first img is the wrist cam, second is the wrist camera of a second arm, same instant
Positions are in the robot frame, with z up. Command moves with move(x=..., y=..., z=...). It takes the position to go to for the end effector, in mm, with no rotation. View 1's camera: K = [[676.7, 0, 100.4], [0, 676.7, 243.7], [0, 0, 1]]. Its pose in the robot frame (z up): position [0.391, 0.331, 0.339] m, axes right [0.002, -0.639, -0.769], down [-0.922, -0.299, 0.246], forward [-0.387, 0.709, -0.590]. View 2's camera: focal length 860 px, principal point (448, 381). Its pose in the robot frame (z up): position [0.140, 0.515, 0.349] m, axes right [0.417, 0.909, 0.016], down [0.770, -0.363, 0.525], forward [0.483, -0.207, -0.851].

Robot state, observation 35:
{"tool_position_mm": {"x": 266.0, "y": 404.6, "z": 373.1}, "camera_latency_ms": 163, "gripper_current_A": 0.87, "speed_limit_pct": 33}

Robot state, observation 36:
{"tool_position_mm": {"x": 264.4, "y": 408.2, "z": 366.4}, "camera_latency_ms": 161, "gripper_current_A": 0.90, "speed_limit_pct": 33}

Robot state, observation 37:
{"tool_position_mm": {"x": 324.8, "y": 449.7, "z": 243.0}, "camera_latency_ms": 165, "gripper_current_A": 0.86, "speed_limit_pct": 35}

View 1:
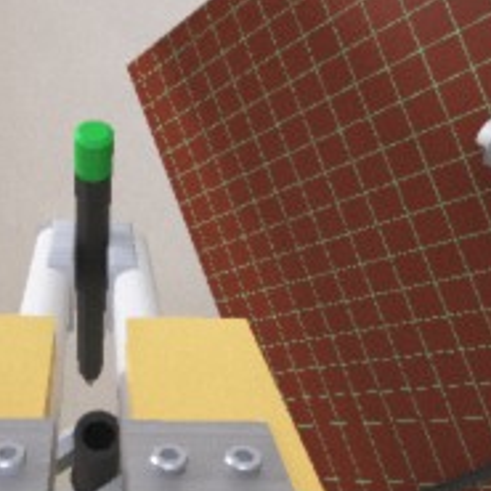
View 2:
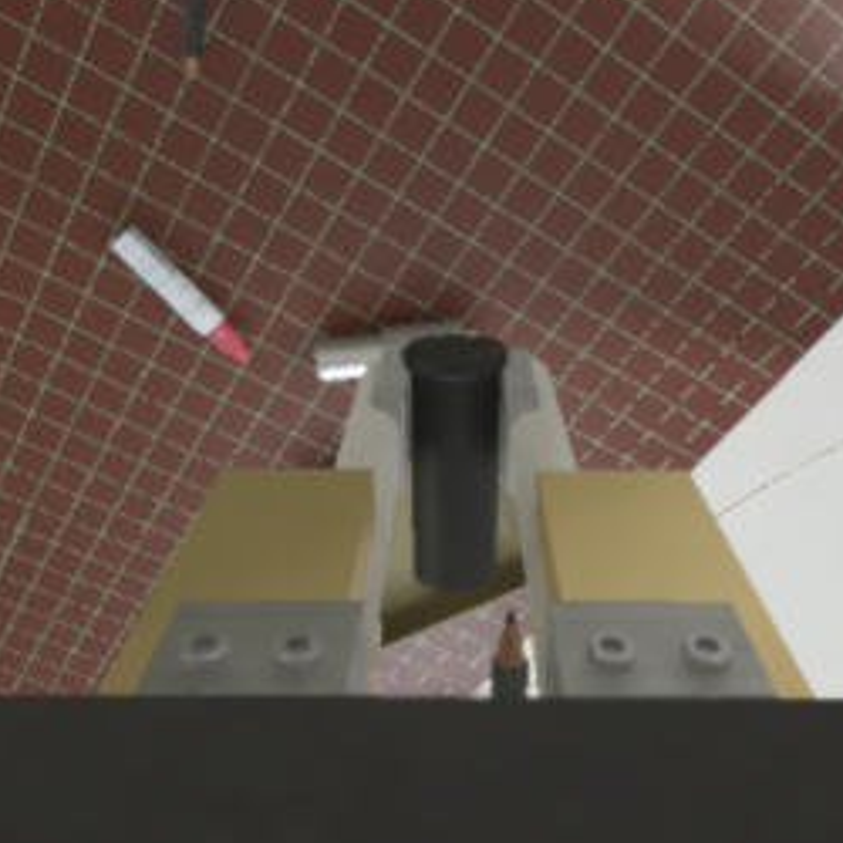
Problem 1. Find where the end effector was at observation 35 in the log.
{"x": 266.0, "y": 404.6, "z": 373.1}
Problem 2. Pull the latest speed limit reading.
35%
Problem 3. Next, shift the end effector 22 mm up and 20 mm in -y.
move(x=324.8, y=429.7, z=265.0)
